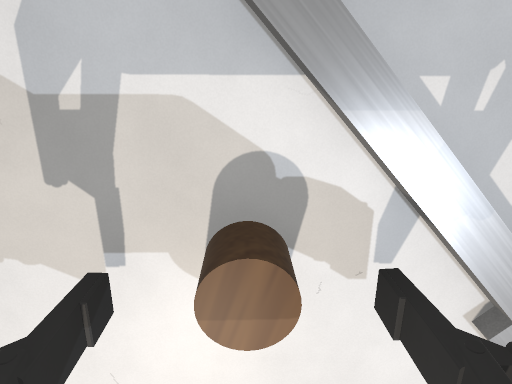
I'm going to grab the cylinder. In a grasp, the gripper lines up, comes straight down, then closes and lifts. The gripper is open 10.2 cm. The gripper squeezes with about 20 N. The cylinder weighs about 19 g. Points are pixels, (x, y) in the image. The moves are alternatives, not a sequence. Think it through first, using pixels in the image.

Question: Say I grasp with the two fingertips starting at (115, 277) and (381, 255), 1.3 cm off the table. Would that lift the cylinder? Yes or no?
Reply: Way in: clear.
The fingers overlap it by 1.8 cm from their tips.
Width at the pads: 3.5 cm
Once gripped, the pads press on it head-on.
Weight: about 19 g
Center of mass: (247, 280), 0.5 cm horizontally from the middle of where it's gripped
The pads can hold that.
Answer: Yes

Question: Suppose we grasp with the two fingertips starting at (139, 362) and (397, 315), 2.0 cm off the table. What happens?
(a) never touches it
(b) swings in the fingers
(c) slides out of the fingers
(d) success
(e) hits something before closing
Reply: Way in: clear.
The fingers overlap it by 1.2 cm from their tips.
They meet a corner or a slope.
That's too steep for friction to hold.
Answer: c

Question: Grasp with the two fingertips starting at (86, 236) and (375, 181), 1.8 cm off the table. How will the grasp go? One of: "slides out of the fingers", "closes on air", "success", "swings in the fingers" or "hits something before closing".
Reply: Way in: clear.
Between the pads: nothing. They close 0.4 cm to the side of it.
Answer: closes on air
